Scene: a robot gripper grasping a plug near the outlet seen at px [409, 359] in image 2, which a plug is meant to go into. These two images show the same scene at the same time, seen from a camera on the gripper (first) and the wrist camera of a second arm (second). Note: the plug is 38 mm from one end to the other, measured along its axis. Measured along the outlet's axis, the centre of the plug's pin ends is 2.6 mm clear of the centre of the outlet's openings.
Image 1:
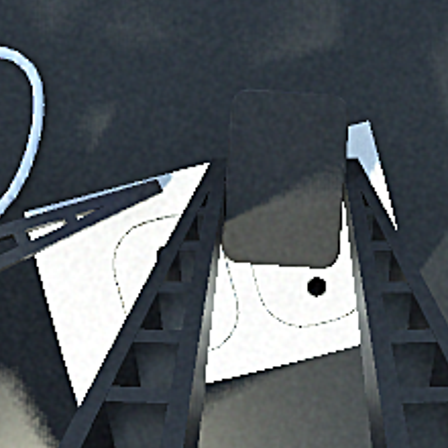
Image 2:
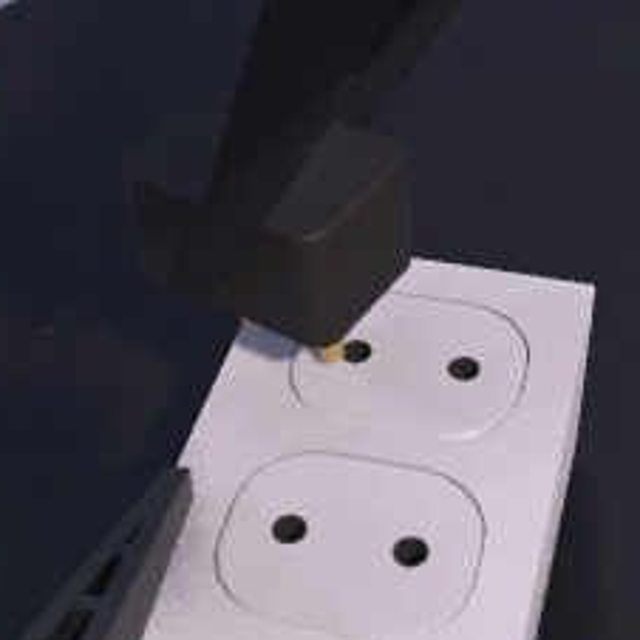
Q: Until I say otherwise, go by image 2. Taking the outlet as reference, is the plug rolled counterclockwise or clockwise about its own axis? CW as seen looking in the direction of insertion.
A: Clockwise

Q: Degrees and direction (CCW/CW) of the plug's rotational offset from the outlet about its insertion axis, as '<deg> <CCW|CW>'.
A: 18.7 CW

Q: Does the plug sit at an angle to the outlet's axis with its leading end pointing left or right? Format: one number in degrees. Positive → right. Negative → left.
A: 0.0

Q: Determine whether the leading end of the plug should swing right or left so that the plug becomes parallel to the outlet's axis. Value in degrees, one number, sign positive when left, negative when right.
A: 0.0

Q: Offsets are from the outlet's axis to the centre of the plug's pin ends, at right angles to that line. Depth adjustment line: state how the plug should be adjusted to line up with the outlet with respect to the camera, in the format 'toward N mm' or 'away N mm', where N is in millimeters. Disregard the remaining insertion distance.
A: toward 6.4 mm

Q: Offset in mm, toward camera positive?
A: -6.4 mm

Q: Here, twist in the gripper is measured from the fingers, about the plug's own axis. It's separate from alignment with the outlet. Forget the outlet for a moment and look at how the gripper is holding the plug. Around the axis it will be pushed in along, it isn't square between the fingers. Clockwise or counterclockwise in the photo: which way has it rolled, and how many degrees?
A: clockwise, 3.9 degrees

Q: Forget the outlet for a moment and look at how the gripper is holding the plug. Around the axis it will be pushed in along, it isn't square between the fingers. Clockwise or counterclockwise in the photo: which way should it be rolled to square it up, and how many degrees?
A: counterclockwise, 3.9 degrees
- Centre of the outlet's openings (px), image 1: (308, 254)
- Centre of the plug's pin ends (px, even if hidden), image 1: (285, 179)
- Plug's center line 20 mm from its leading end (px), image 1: (285, 179)
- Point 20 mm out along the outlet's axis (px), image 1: (310, 261)
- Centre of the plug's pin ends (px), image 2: (287, 334)
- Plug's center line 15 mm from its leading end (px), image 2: (277, 269)
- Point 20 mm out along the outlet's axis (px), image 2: (406, 272)
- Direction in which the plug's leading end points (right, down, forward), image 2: [-0.01, 0.61, 0.79]
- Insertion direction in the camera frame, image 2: [-0.01, 0.61, 0.79]
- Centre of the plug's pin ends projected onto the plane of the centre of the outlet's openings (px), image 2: (288, 345)
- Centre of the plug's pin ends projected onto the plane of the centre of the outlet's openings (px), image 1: (285, 179)

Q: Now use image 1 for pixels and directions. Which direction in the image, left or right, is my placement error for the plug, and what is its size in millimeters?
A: Left, 6.3 mm

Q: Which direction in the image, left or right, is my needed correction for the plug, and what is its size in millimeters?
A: Right, 6.3 mm
